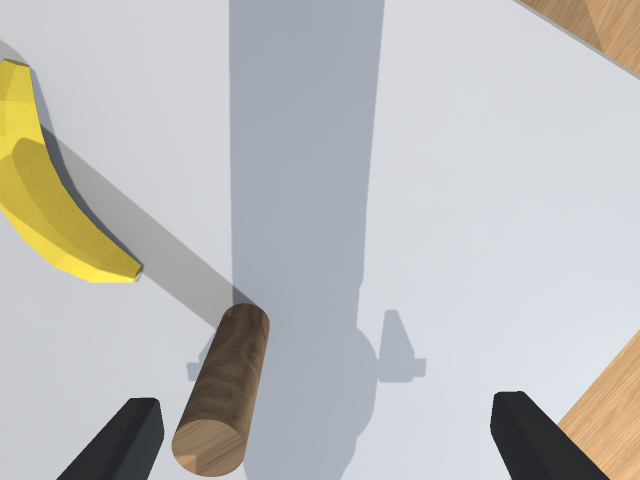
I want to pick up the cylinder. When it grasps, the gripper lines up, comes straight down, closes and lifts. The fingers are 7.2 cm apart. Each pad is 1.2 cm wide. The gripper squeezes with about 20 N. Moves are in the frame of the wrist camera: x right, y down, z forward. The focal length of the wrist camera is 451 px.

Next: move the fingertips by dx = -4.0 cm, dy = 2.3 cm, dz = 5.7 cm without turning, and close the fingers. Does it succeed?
No.
